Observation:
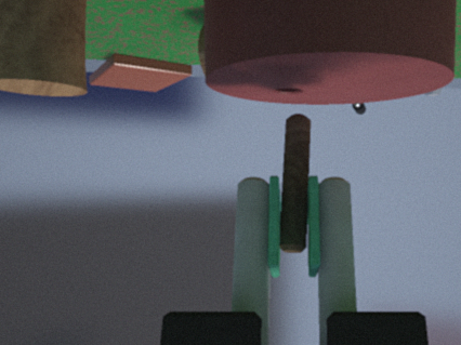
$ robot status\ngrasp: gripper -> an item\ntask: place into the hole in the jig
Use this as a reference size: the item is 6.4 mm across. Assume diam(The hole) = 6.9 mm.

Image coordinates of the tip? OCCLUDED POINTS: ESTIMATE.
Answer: [298, 117]

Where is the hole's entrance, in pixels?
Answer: [288, 91]

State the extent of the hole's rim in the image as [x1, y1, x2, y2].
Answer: [274, 88, 301, 93]

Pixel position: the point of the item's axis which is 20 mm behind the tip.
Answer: [295, 192]

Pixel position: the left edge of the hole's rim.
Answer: [274, 91]

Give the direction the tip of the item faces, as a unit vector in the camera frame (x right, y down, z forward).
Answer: [0.05, -0.96, 0.29]

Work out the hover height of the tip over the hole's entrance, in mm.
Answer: 7

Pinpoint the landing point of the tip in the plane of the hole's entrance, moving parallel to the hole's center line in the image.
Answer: [298, 91]

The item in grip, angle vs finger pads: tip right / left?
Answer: Right

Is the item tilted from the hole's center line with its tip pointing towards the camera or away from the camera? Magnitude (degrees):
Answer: 21° away

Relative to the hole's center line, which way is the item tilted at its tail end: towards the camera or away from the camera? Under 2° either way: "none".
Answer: Towards

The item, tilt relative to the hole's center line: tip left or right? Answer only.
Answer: Right

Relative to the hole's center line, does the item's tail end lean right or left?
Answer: Left

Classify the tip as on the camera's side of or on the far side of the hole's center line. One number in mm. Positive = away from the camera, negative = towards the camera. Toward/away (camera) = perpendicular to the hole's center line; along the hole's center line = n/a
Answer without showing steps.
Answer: 0
